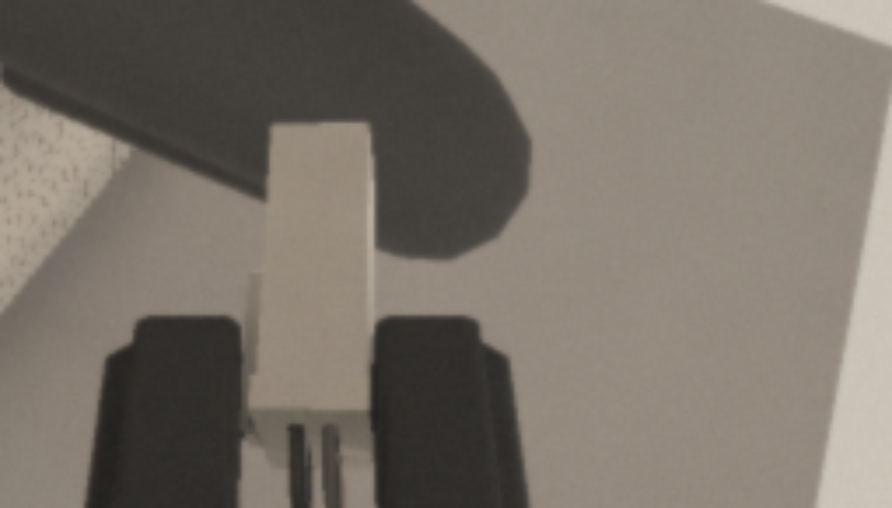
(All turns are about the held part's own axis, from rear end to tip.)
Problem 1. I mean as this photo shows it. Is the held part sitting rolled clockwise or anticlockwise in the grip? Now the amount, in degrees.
4.6° anticlockwise

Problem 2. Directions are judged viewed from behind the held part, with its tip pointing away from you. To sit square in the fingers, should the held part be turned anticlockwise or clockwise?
Clockwise

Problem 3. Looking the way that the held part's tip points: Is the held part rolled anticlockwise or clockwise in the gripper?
Anticlockwise
